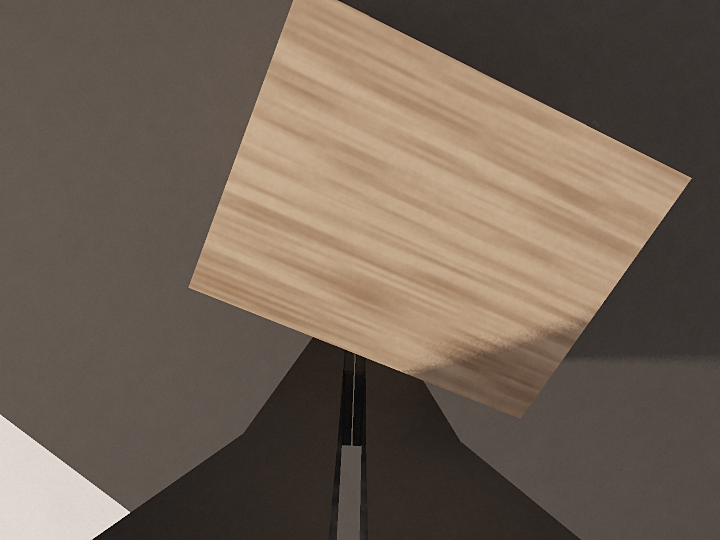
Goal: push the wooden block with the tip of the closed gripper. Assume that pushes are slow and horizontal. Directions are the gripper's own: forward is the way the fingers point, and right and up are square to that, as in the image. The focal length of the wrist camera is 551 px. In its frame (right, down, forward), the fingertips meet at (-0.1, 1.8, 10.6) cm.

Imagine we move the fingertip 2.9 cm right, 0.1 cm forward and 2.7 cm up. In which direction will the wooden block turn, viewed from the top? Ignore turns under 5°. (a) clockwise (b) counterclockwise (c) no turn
b

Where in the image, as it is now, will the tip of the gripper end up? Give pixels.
(525, 235)

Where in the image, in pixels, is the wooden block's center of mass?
(414, 189)

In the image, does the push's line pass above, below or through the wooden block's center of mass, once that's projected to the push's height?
Below it

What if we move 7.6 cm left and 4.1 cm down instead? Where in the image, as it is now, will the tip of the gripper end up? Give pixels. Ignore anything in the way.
(10, 497)

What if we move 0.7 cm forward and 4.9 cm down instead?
(349, 511)
